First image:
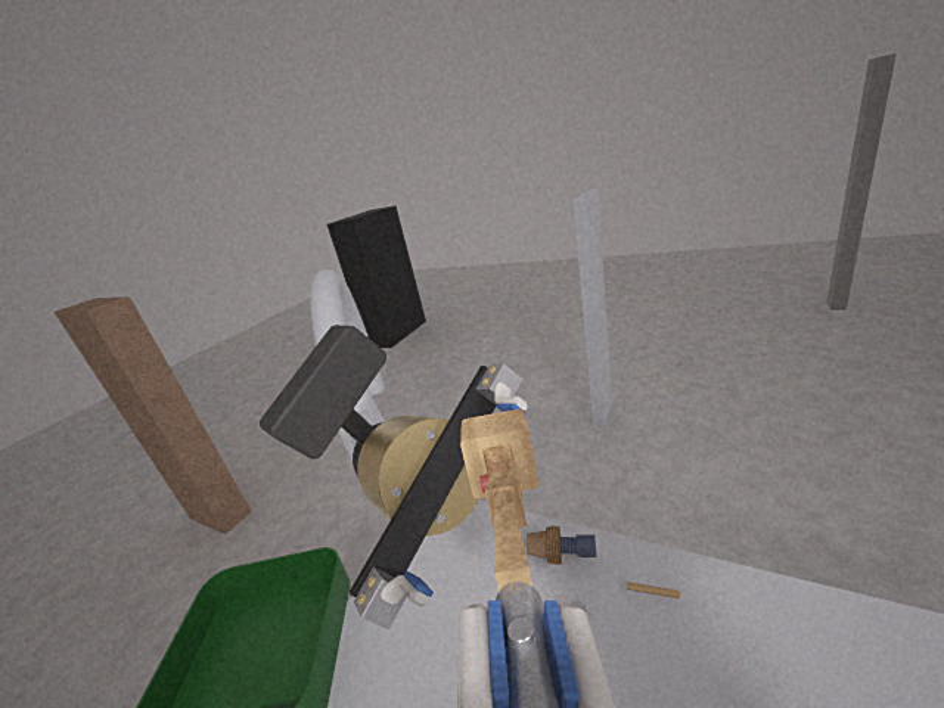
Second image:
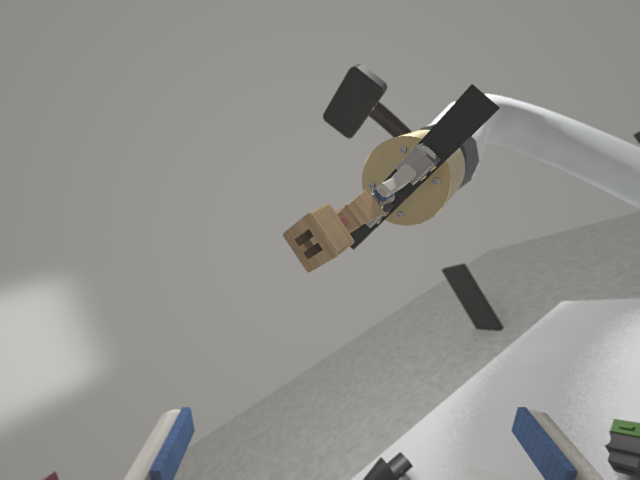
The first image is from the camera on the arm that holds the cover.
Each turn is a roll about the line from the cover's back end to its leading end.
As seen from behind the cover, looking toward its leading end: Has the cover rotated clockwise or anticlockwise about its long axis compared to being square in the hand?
Anticlockwise
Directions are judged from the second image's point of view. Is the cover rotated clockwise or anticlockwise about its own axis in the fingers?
Clockwise
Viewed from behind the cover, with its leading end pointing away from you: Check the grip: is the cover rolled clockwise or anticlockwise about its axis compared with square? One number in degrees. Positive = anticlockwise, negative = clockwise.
12
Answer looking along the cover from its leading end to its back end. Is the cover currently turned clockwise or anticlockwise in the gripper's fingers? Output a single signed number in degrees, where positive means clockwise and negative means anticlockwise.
12
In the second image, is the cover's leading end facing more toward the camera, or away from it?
Toward
